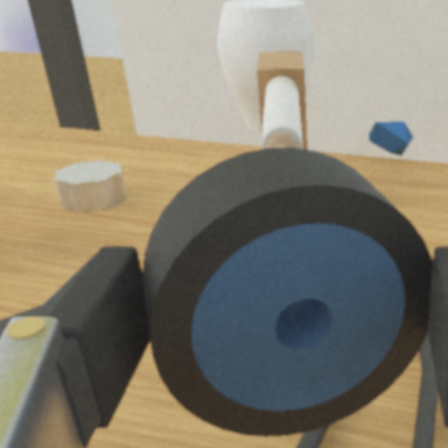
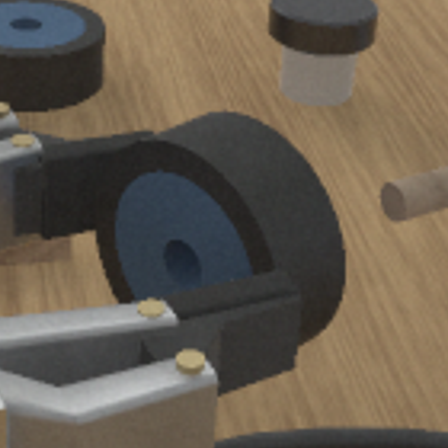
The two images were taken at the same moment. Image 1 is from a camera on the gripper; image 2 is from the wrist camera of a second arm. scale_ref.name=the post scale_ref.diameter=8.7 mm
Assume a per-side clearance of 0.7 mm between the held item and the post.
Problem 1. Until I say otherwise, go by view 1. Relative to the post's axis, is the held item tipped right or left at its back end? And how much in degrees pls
Right, 14 degrees

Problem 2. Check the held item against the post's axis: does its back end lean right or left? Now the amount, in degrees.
Right, 14 degrees

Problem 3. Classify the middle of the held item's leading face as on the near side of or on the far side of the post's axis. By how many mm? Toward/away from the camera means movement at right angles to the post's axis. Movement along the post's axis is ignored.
Near side, 2 mm

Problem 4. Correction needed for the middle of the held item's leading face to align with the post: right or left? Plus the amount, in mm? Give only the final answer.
Right, 1 mm
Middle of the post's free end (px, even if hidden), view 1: (282, 209)
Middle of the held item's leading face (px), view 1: (276, 271)
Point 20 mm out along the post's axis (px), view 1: (282, 247)
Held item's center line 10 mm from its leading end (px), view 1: (290, 297)
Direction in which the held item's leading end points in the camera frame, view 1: [-0.34, -0.50, 0.80]
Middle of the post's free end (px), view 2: (392, 202)
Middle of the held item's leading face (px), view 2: (252, 229)
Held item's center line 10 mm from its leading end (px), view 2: (216, 247)
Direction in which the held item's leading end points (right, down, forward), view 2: [0.62, -0.32, 0.71]
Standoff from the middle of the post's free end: 35 mm
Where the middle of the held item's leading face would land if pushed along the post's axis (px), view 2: (391, 190)
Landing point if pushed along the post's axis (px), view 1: (277, 199)
